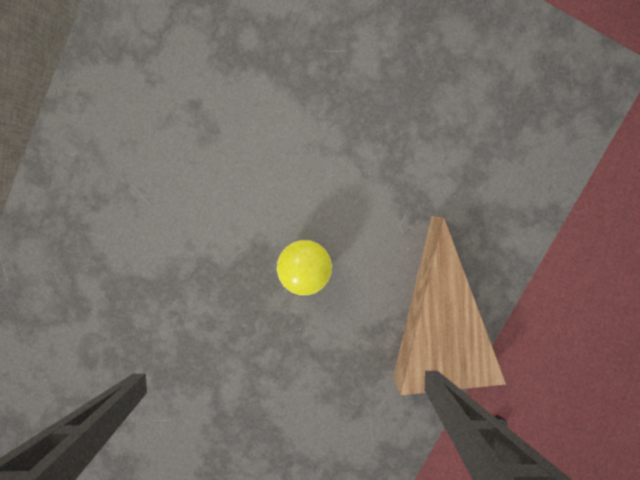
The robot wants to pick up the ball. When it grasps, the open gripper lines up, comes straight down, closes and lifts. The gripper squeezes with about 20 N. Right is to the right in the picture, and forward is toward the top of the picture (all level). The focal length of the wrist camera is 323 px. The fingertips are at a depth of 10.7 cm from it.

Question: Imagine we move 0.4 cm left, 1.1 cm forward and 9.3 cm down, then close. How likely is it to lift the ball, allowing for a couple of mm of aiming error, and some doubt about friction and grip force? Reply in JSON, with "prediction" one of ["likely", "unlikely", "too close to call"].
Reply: {"prediction": "too close to call"}

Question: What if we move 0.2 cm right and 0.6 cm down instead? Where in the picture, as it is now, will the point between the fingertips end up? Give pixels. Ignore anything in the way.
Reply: (294, 372)

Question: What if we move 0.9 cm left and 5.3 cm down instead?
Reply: (277, 321)

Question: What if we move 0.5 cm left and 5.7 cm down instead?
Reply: (285, 318)

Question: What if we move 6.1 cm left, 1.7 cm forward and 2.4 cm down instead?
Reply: (136, 309)
